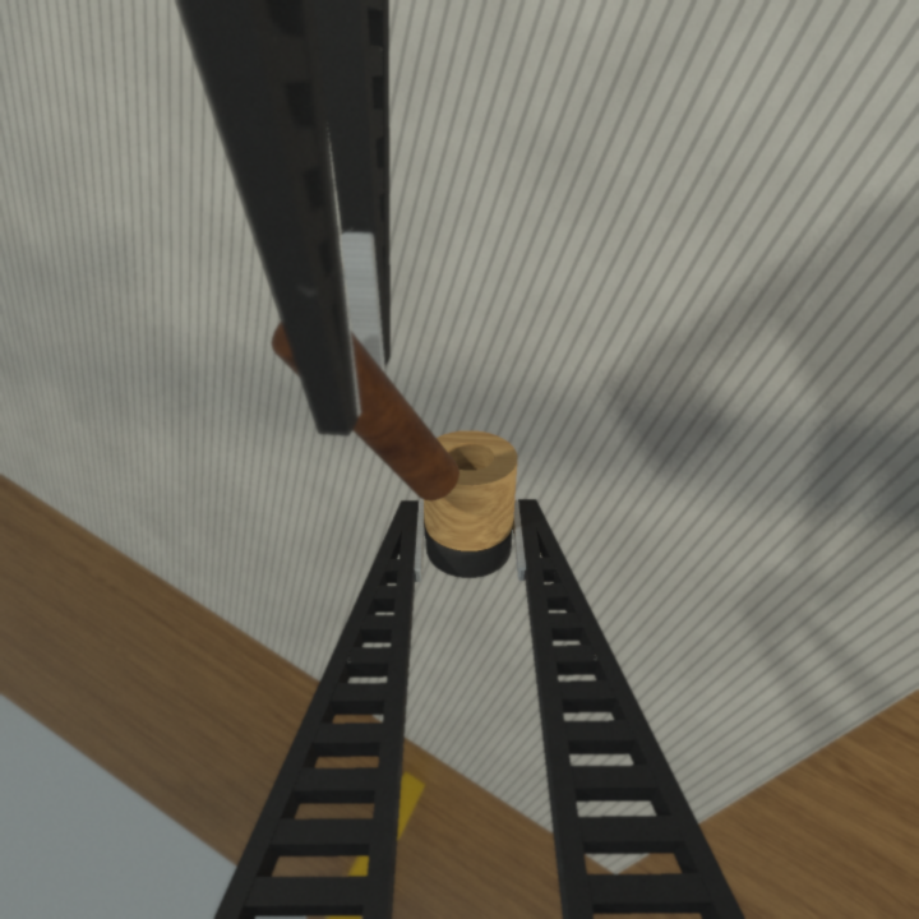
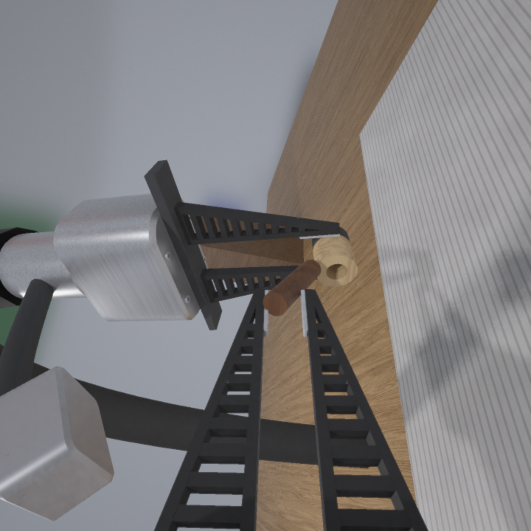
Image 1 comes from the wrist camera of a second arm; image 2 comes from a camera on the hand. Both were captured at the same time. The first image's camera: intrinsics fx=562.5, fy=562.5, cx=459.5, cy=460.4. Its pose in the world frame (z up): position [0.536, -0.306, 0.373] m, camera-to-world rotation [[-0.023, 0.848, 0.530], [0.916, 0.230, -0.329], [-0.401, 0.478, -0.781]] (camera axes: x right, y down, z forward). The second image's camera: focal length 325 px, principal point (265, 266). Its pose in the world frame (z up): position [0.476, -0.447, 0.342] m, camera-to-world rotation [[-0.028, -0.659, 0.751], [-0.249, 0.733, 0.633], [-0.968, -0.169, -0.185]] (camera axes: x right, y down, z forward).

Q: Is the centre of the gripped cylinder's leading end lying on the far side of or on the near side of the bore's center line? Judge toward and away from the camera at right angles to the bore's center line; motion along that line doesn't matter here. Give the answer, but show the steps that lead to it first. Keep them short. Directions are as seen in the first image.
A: The first image: tip at (435, 477), bore at (469, 456)
The second image: tip at (311, 268), bore at (336, 271)
Let g be the gap along the axis, d the offset away from the first image's camera, and s the offset to the right in the first image
s ≈ -7.2 mm
In the first image it looks -4.5 mm out along the axis: 0.82 g + 0.57 d + 0.02 s = -4.5
In the second image it looks -12.0 mm across the axis (right is positive): 0.99 d - 0.11 s = -12.0
Solving: g = 3.7 mm, d = -12.9 mm
Answer: Near side

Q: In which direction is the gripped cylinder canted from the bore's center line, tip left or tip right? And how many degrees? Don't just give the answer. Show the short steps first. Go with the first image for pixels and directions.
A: Tip at (435, 477)
20 mm back along its center line: (388, 424)
If it were straight, that would be at (433, 389)
The difference has a component of 43.6 px left
At about 5.65 px/mm, that's 43.6 / 5.65 = 7.7 mm
Its tail end leans asin(7.7 / 20) = 23° that way, so its tip points right
Answer: 23° right

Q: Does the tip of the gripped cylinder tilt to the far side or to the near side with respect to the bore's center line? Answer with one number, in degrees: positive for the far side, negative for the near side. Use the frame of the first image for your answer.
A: 23

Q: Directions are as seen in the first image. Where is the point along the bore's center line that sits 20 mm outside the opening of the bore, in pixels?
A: (470, 375)

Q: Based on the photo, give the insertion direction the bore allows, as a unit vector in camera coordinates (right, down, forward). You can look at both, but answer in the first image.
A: [0.00, 0.82, 0.58]

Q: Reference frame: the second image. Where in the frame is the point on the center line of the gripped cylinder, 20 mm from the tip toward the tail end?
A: (297, 282)

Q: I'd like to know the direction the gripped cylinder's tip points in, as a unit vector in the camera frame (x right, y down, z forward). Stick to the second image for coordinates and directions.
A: [0.44, -0.30, 0.85]

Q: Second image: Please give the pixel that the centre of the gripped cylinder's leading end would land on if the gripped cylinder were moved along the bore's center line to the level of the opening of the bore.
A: (310, 264)

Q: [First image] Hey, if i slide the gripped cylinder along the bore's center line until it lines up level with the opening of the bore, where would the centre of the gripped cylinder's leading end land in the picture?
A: (436, 492)

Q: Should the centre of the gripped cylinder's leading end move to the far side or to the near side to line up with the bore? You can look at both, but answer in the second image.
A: Far side

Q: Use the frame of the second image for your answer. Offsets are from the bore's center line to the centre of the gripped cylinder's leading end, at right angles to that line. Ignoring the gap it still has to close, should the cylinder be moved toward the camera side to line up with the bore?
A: No
